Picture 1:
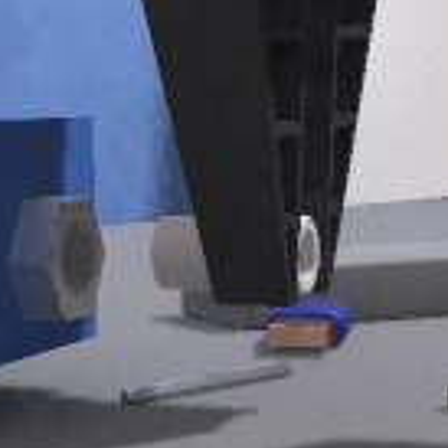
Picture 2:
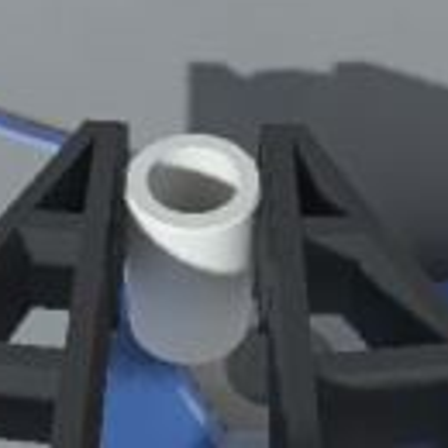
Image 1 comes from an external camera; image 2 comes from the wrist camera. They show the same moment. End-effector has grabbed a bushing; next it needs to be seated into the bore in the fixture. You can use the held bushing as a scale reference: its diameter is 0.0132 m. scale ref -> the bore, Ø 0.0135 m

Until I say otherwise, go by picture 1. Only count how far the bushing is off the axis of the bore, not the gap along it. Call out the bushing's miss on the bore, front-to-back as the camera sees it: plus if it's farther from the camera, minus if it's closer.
+11.0 mm
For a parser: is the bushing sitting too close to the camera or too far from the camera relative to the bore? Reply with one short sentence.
It is too far from the camera.
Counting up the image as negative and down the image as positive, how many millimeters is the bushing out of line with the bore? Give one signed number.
-1.3 mm
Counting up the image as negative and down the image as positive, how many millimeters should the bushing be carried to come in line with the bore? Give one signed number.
+1.3 mm
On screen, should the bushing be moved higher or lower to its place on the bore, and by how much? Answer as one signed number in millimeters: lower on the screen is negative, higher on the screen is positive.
-1.3 mm
